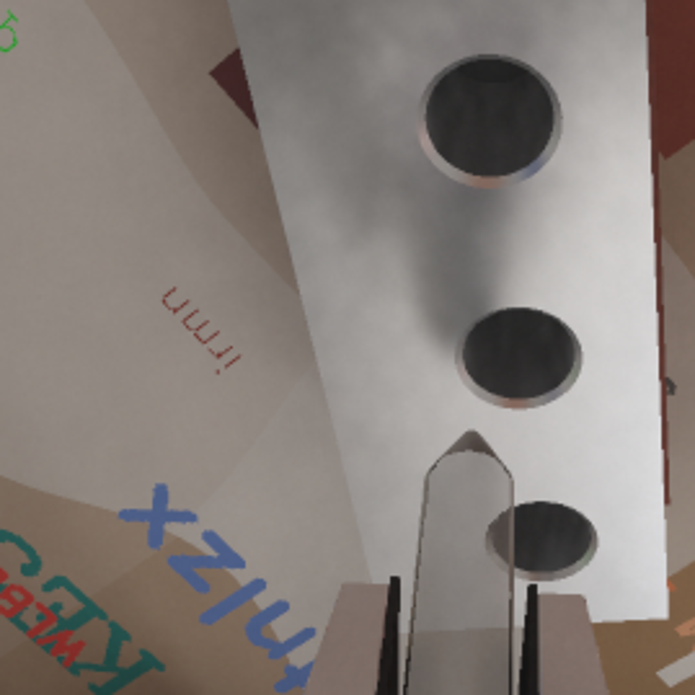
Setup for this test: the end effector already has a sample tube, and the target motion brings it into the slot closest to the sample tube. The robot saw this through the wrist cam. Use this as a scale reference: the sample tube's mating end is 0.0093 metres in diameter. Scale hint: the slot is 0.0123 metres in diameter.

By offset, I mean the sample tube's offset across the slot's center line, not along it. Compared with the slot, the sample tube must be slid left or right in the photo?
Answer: Right
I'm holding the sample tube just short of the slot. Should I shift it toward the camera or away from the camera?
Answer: I should shift it toward the camera.
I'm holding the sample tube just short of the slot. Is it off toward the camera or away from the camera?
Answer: It's off away from the camera.
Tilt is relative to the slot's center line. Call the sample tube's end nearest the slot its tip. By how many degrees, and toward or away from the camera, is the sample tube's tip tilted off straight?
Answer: 3.9 degrees, away from the camera.
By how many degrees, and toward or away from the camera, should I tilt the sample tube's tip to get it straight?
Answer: 3.9 degrees, toward the camera.
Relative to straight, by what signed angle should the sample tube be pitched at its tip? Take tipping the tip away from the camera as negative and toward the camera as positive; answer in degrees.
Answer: +3.9°
